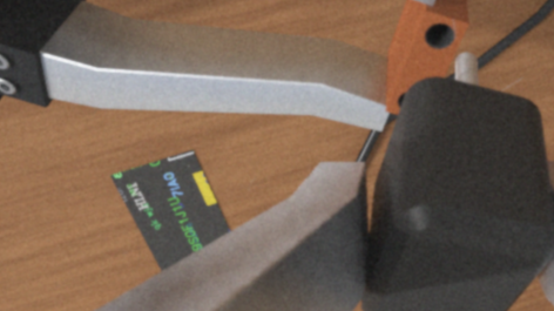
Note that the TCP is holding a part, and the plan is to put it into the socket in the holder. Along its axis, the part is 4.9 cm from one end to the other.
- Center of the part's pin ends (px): (451, 95)
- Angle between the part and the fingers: 29 degrees
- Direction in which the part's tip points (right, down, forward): [0.04, -0.79, 0.61]
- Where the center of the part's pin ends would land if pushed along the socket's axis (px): (450, 71)

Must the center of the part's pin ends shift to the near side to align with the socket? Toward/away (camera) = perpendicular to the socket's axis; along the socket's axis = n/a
Yes

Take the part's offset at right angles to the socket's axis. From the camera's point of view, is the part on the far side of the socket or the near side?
The far side

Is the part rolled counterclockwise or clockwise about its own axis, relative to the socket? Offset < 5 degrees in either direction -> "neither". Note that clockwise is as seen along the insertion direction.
neither

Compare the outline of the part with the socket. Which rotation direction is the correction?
Clockwise

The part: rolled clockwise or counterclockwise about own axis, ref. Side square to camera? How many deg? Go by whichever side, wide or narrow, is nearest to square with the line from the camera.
Clockwise, 18 degrees

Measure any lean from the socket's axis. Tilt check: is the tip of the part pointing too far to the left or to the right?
right

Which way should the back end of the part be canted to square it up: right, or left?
It should be canted right.

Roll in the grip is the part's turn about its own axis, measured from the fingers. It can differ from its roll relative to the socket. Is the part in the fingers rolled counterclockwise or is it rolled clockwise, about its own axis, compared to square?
Clockwise

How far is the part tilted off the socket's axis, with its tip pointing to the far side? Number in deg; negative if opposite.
+1

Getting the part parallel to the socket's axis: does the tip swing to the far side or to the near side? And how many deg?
Near side, 1 degree
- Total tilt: 3 degrees
